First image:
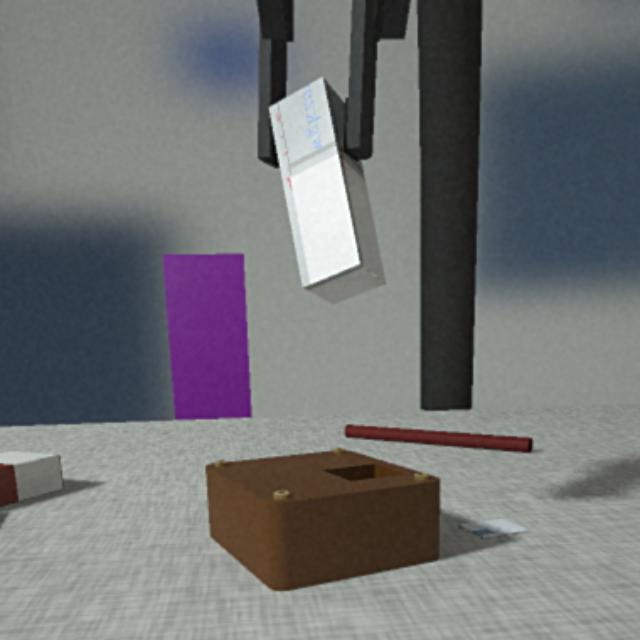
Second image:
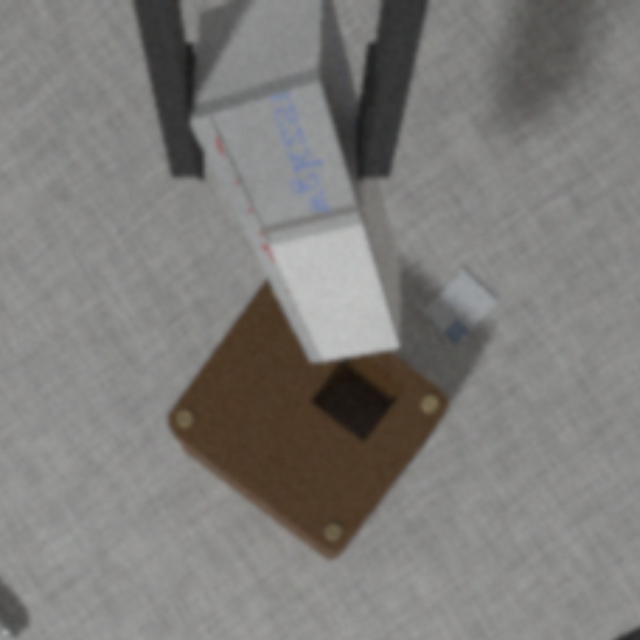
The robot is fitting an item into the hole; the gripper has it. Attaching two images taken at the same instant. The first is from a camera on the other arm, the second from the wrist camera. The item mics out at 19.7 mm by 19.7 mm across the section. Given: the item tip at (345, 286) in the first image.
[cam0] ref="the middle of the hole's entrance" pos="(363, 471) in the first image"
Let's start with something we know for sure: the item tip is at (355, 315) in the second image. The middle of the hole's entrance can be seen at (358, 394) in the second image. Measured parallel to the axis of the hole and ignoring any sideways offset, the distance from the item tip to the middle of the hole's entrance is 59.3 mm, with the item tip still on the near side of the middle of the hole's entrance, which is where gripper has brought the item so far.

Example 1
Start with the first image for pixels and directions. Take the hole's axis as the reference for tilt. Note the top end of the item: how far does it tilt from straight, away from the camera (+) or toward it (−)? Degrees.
20°

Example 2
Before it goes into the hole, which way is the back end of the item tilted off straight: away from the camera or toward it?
The back end is tilted 20° away from the camera.

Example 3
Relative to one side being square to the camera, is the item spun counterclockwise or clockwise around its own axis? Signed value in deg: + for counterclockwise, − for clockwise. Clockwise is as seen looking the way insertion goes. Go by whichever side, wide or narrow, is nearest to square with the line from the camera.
-23

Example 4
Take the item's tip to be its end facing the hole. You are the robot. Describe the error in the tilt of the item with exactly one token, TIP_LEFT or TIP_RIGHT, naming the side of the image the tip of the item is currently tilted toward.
TIP_RIGHT

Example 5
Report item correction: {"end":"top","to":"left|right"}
{"end":"top","to":"right"}

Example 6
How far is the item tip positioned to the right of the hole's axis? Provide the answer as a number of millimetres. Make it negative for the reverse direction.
-5

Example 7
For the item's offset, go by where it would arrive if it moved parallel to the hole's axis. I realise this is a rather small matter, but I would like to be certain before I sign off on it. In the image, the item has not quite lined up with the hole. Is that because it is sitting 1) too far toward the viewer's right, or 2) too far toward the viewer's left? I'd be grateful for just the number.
2
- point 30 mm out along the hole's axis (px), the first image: (362, 380)
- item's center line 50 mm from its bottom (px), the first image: (316, 138)
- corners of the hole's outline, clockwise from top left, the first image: (321, 470), (375, 463), (407, 473), (350, 481)
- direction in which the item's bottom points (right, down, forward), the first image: [0.18, 0.98, -0.11]
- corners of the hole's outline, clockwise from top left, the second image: (351, 344), (406, 386), (364, 443), (309, 401)
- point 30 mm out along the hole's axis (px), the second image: (365, 355)
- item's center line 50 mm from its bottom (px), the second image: (280, 111)
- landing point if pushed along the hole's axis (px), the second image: (343, 402)
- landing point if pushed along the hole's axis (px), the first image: (348, 472)
